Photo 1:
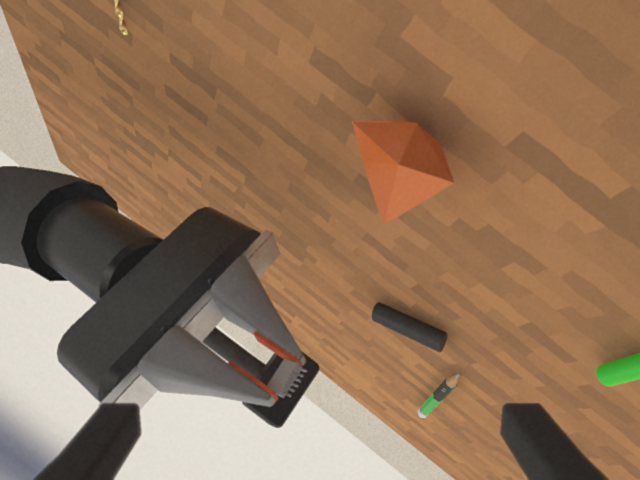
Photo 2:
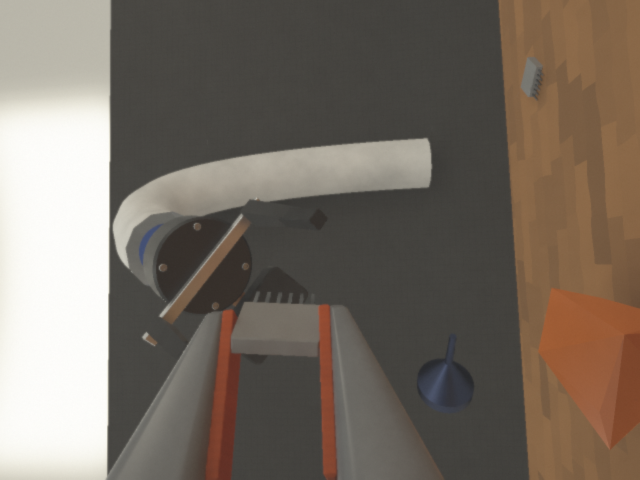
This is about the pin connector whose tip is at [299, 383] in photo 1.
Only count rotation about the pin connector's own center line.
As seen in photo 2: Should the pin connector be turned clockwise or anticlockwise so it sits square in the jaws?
anticlockwise

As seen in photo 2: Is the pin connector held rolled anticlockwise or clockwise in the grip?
clockwise

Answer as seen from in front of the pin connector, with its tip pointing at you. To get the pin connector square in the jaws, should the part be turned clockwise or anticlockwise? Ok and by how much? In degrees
6° clockwise

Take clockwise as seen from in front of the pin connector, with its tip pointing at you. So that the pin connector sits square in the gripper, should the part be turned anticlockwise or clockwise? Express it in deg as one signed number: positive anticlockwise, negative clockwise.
-6
